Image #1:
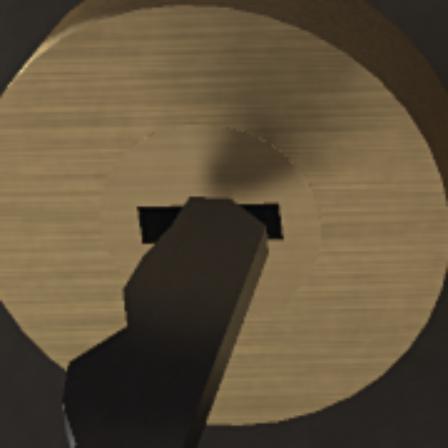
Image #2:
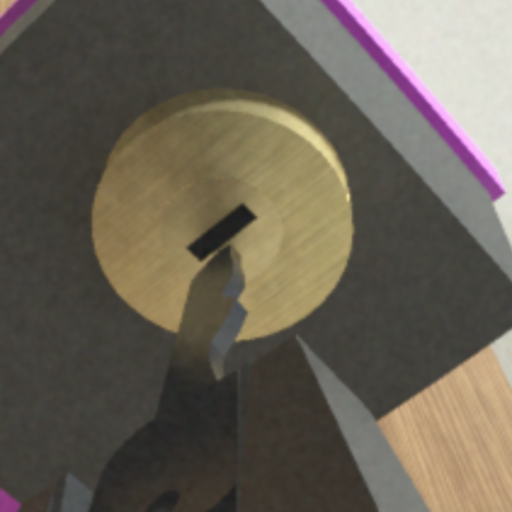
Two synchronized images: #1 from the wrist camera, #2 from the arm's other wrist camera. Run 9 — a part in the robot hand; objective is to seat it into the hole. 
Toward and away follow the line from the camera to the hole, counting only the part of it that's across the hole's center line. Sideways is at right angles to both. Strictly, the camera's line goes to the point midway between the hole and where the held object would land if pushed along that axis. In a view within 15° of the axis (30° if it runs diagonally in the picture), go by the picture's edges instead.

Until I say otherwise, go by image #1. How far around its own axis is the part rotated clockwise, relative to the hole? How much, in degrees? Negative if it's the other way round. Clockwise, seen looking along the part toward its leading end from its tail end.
3

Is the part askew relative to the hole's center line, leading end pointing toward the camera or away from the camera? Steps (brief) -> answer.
If it were straight, the part would be seen about 35° from end-on
It's seen about 38° from end-on
Its tail end leans 38 - 35 = 3° away from the camera, so its leading end points toward the camera
Answer: toward

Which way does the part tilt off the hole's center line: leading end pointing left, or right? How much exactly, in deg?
left, 2 degrees

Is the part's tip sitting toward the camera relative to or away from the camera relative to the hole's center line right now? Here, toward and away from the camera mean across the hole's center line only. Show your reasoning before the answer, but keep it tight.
Image #1: leading end at (210, 210), hole at (210, 223)
Image #2: leading end at (227, 255), hole at (221, 232)
Let g be the gap along the axis, d the offset away from image #1's camera, and s the offset to the right in image #1
s ≈ -0.4 mm
In image #1 it looks -0.7 mm out along the axis: 0.58 g + 0.81 d = -0.7
In image #2 it looks 2.6 mm out along the axis: 0.47 g - 0.84 d + 0.26 s = 2.6
Solving: g = 1.8 mm, d = -2.2 mm
Answer: toward
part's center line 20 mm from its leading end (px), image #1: (116, 428)
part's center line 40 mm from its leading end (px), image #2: (184, 465)
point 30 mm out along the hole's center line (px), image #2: (206, 380)
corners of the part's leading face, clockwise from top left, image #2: (213, 254), (230, 243), (241, 255), (224, 267)
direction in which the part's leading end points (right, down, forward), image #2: [0.12, -0.37, 0.92]
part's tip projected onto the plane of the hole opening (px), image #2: (228, 247)
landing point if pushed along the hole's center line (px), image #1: (218, 195)

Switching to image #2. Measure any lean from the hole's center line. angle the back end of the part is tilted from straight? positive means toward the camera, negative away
+2°

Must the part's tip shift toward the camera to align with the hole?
yes

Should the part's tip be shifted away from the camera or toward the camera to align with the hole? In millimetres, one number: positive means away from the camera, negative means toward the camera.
-2.0
